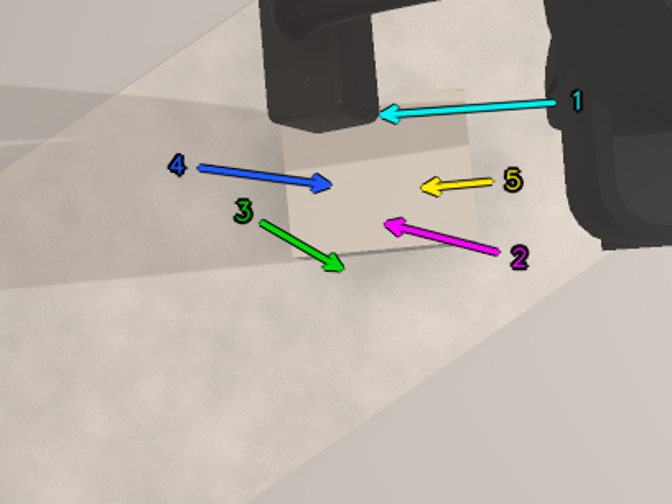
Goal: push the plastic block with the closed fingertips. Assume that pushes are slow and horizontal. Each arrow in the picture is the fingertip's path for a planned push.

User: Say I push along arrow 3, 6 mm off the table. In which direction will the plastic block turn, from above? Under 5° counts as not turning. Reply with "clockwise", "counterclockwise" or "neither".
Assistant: counterclockwise
